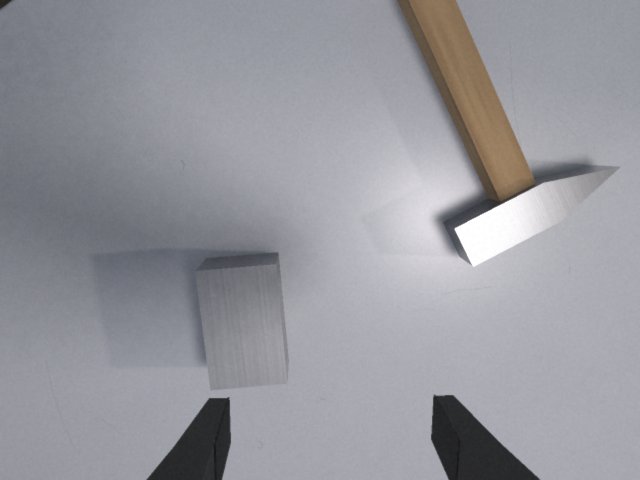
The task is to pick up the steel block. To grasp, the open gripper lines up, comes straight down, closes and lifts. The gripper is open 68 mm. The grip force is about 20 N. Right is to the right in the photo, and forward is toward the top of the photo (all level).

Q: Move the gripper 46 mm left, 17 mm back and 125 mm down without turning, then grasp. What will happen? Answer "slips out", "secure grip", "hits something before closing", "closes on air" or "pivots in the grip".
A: secure grip

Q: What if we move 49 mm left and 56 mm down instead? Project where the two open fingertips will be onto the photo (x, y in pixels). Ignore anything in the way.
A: [137, 352] and [291, 351]

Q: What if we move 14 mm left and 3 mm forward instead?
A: [188, 412] and [391, 409]

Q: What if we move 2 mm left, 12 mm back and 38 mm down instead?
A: [240, 397] and [402, 395]

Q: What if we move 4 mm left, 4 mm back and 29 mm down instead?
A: [231, 389] and [403, 387]

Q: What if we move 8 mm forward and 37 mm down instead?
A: [242, 351] and [409, 349]

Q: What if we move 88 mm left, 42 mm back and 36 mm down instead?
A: [33, 468] and [198, 465]
